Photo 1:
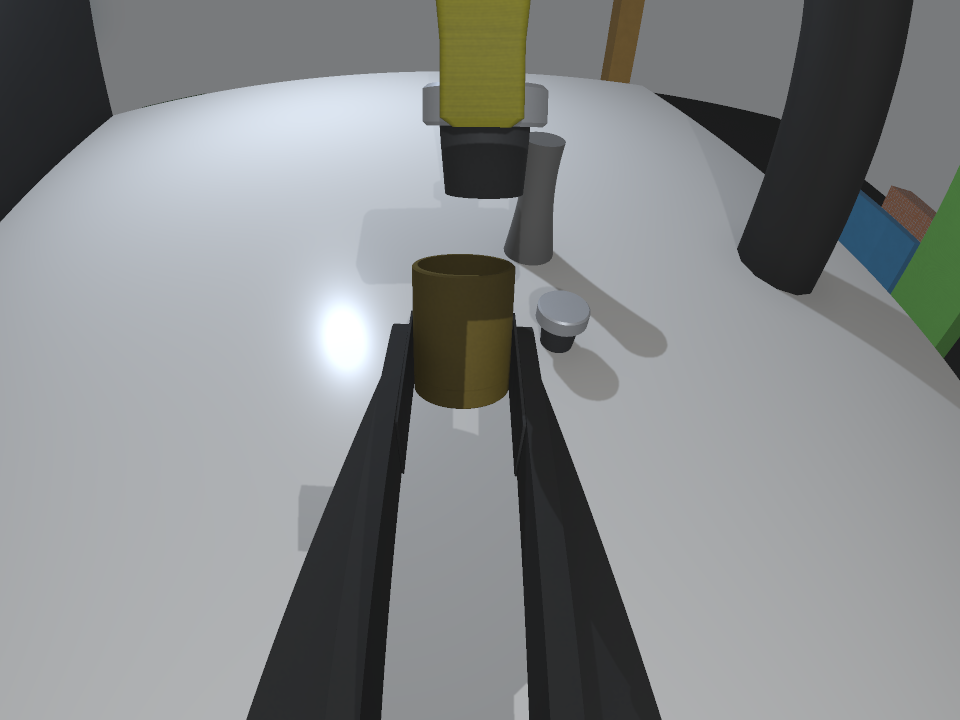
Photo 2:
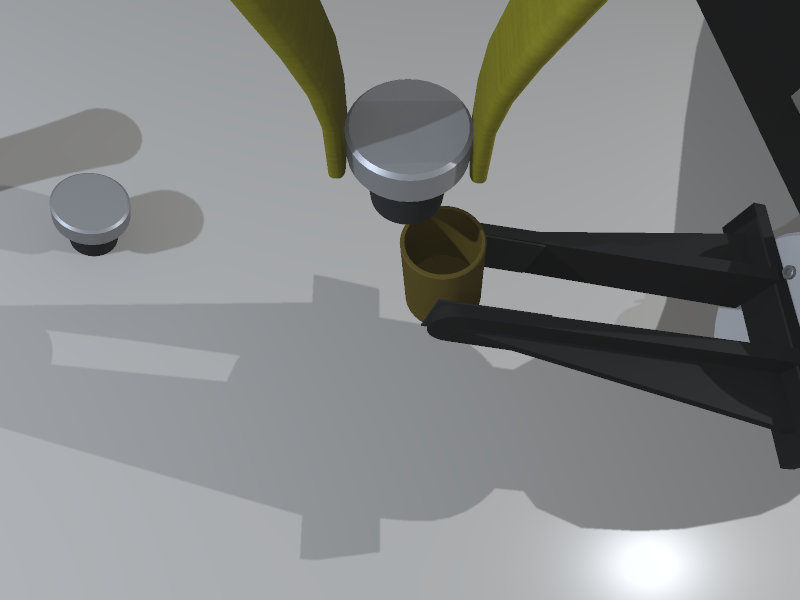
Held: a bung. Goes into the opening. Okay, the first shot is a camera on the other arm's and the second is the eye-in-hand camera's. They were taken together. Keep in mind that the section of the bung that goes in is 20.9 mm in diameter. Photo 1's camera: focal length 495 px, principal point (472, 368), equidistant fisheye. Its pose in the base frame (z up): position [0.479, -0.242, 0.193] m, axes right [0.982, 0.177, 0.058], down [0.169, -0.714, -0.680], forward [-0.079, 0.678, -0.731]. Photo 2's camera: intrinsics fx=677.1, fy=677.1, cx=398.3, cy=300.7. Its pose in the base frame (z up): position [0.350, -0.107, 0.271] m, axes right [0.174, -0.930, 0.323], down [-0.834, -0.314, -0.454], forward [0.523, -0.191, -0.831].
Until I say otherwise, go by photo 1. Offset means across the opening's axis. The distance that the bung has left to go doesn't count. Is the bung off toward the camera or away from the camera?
away from the camera
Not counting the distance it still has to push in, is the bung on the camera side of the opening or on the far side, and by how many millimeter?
On the far side, 9 mm.
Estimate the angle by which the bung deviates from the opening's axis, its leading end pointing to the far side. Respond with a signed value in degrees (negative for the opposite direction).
+4
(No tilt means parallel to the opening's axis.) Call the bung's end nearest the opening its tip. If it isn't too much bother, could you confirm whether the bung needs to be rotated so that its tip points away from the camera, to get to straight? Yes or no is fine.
No
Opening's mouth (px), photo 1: (463, 263)
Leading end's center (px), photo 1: (484, 192)
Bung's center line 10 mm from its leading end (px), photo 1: (484, 152)
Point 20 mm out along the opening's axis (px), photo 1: (465, 178)
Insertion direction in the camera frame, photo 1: [-0.02, 0.91, 0.42]
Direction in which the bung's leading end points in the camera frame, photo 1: [-0.01, 0.88, 0.48]
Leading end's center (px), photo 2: (406, 193)
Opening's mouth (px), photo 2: (442, 240)
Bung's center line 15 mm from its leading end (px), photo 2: (408, 157)
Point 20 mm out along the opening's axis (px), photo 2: (442, 198)
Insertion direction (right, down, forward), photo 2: [0.06, 0.45, 0.89]
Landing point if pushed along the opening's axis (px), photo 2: (409, 227)
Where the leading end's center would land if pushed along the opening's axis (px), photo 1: (482, 256)
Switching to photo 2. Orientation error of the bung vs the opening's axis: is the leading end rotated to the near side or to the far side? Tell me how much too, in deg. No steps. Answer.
1° to the far side
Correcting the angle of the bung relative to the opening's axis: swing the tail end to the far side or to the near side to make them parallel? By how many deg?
1° to the far side
